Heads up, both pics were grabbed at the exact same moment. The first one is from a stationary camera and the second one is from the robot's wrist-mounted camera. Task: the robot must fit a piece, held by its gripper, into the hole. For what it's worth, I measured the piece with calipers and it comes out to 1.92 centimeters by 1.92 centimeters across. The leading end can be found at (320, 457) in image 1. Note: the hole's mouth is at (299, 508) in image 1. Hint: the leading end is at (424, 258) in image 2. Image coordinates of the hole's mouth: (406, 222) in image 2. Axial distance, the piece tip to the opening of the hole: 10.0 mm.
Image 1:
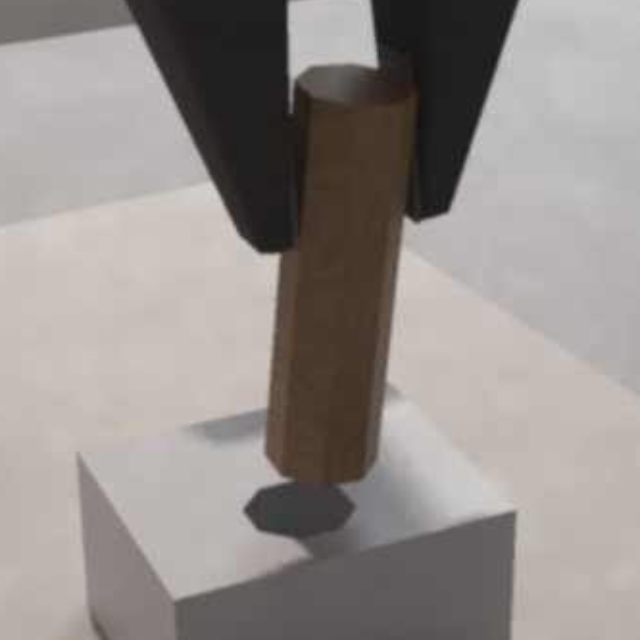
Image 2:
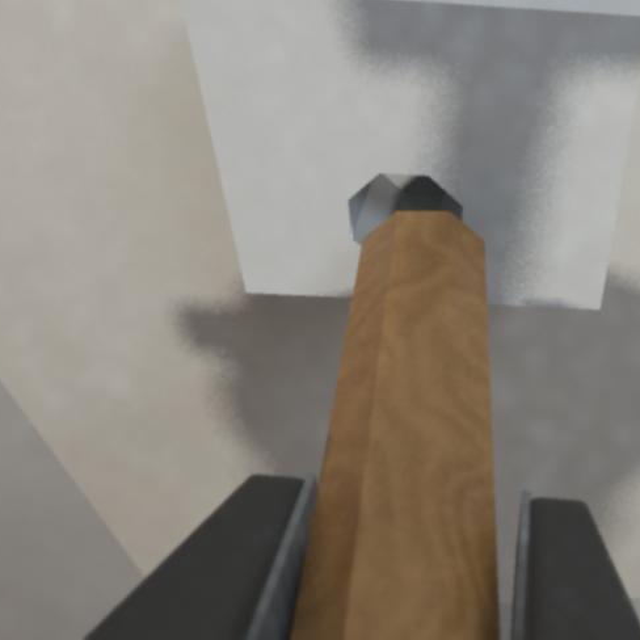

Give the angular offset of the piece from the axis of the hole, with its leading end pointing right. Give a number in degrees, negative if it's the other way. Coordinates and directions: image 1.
-4.9

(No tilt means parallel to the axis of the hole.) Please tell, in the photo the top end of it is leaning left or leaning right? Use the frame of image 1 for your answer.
right

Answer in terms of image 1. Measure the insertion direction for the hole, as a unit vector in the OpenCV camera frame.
[-0.05, 0.90, 0.43]

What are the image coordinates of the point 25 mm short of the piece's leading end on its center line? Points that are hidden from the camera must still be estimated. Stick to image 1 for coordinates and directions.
(332, 337)

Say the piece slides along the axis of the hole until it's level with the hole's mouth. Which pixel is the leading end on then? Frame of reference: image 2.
(431, 224)

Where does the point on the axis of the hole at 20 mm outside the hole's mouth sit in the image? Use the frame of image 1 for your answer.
(298, 413)

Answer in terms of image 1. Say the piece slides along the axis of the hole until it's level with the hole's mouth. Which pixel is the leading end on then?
(321, 503)

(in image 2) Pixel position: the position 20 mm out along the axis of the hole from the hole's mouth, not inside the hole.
(388, 297)

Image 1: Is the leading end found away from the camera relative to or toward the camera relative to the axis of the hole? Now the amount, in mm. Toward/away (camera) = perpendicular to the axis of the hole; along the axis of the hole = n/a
Away, 1.6 mm

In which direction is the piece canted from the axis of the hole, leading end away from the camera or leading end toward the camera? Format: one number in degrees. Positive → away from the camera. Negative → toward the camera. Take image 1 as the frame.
1.3

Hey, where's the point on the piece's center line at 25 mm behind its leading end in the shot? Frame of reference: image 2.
(416, 379)

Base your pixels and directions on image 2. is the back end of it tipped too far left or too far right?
right

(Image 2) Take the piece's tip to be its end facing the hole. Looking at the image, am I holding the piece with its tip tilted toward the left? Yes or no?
Yes
